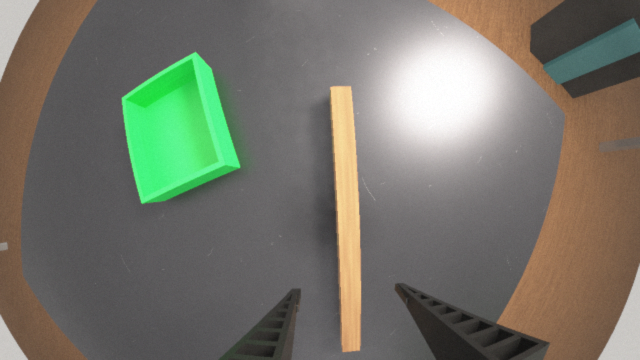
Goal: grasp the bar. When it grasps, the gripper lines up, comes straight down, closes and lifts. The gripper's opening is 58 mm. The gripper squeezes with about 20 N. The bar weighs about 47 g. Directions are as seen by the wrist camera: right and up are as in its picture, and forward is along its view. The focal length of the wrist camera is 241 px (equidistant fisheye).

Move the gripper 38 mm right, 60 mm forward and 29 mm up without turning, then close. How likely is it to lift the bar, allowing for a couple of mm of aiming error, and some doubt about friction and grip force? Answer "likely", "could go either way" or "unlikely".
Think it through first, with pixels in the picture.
Open fingertips: (352, 226) and (417, 222)
Their height above the table: 6 mm
Way in: a finger hits the bar at (354, 232).
Answer: unlikely
